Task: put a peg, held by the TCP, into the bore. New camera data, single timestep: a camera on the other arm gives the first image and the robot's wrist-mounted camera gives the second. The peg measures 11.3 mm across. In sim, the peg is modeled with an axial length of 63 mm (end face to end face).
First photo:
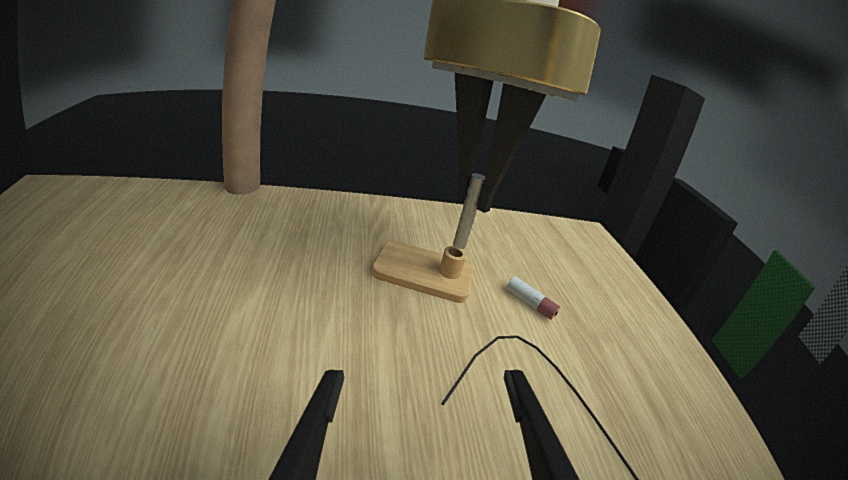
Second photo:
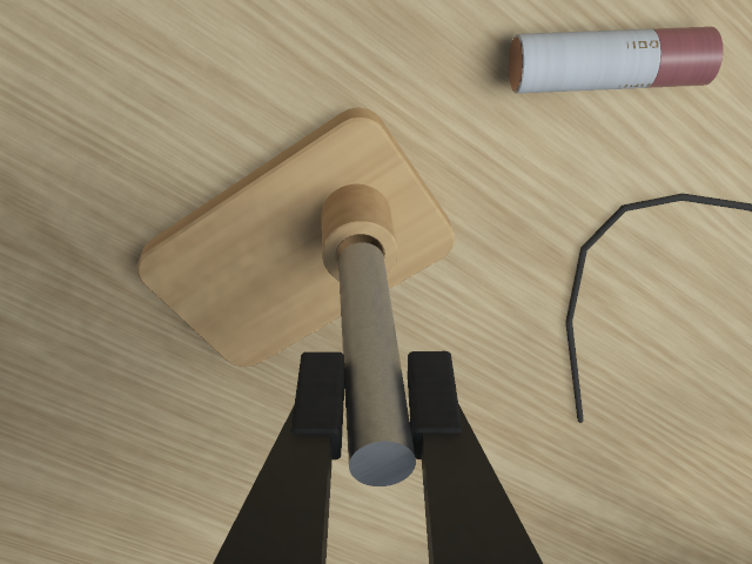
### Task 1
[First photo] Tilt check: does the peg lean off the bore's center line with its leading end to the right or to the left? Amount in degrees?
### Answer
0°

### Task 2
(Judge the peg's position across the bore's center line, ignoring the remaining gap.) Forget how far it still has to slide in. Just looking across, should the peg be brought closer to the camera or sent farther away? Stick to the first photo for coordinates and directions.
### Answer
closer
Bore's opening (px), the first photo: (455, 252)
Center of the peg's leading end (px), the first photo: (459, 245)
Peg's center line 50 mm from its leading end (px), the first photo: (474, 191)
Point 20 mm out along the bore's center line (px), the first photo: (461, 232)
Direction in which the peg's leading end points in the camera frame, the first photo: [-0.19, 0.82, 0.53]
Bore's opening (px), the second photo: (360, 255)
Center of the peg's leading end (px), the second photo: (361, 262)
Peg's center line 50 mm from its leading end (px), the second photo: (376, 410)
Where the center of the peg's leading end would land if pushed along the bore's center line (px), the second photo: (359, 247)
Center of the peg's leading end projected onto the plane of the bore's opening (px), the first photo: (457, 251)
